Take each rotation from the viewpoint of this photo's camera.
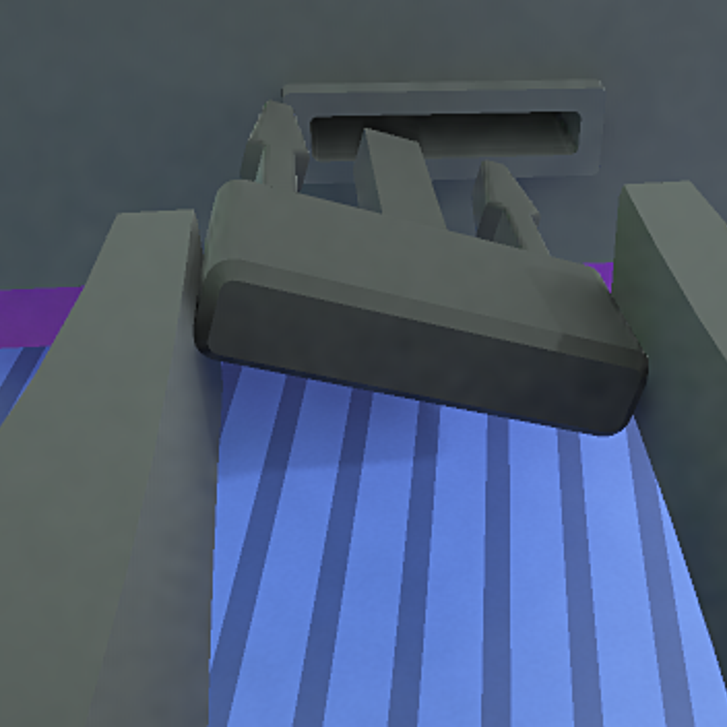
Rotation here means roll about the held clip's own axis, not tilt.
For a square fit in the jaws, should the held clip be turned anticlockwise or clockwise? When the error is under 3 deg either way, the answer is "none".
Anticlockwise
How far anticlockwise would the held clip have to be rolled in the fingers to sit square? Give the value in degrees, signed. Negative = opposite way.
19
